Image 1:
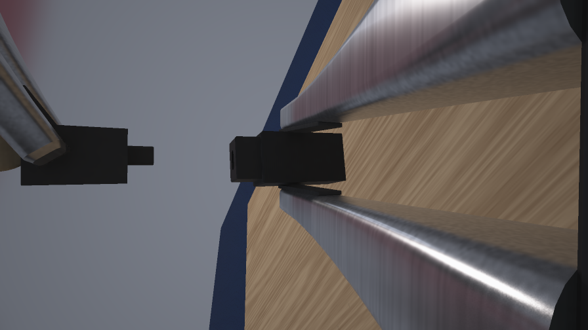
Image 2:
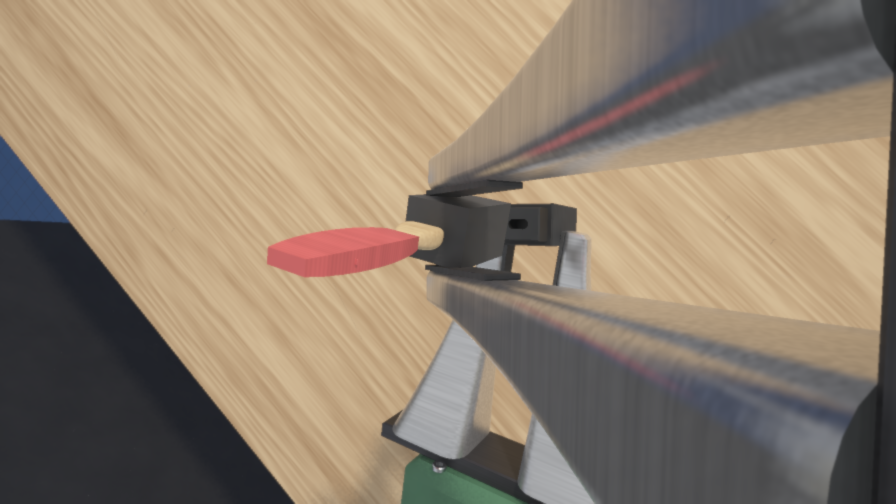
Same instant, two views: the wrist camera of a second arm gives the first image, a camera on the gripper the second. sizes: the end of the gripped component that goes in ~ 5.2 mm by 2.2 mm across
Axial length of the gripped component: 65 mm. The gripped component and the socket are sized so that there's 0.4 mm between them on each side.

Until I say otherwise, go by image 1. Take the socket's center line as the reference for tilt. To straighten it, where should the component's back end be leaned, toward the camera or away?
It should be leaned away from the camera.
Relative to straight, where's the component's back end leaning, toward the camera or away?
It's leaning toward the camera.
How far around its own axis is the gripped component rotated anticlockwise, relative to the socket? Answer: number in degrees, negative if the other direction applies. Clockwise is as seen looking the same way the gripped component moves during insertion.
-11.7
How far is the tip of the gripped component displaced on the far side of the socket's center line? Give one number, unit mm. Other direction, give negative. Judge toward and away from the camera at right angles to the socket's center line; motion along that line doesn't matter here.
0.3
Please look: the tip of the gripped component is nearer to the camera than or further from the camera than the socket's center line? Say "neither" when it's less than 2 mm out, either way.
neither
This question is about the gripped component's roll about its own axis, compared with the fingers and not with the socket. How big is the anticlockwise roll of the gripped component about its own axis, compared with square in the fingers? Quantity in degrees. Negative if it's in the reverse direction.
-11.7
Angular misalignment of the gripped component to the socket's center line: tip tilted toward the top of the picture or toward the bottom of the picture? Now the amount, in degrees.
Down, 1.0°
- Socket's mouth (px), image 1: [232, 160]
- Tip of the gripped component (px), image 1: [153, 155]
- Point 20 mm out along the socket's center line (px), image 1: [160, 160]
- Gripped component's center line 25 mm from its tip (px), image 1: [39, 153]
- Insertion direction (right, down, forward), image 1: [0.92, -0.01, 0.38]
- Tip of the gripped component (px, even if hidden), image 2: [490, 221]
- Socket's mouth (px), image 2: [518, 224]
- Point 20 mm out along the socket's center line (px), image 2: [489, 221]
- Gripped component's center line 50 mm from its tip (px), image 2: [359, 247]
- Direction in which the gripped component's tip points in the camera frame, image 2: [0.48, -0.14, 0.86]
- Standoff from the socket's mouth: 21.9 mm
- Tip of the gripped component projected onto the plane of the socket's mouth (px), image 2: [522, 223]
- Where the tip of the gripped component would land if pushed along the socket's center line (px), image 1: [232, 156]
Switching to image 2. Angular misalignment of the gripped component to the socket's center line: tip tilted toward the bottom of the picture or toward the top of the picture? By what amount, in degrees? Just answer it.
Up, 6.4°
